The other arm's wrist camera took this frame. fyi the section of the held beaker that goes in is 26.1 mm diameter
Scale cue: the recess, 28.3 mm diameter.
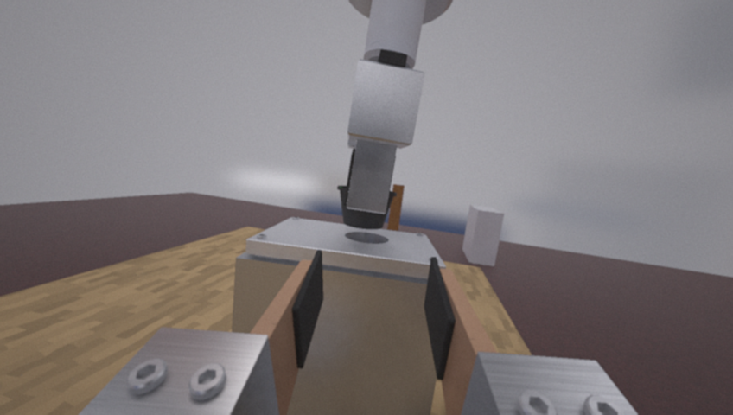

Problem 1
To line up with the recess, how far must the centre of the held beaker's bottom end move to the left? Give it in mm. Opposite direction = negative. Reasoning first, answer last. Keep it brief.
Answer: Lower end at [363, 224], recess at [366, 237]
Gap along the axis ≈ 6.5 mm
Pushed straight in, it lands at [361, 234]
Its miss has a component of 5.1 px to the left
Scale that way ≈ 1.54 px/mm
Offset = 5.1 / 1.54 = 3.3 mm
Final answer: -3.3
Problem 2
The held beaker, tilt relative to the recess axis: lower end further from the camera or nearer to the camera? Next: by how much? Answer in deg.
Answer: 0°
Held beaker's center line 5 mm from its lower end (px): [363, 217]
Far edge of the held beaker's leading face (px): [363, 221]
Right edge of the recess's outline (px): [388, 239]
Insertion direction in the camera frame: [-0.12, 0.98, 0.14]
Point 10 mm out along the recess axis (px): [368, 221]
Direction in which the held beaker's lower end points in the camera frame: [-0.12, 0.98, 0.14]
